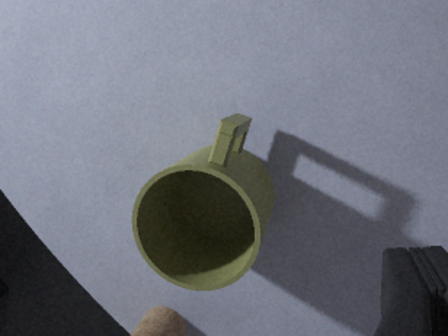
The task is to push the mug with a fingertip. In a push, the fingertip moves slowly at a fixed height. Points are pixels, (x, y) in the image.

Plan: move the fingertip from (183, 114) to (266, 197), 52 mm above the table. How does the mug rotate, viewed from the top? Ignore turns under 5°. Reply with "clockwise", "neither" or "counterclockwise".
clockwise
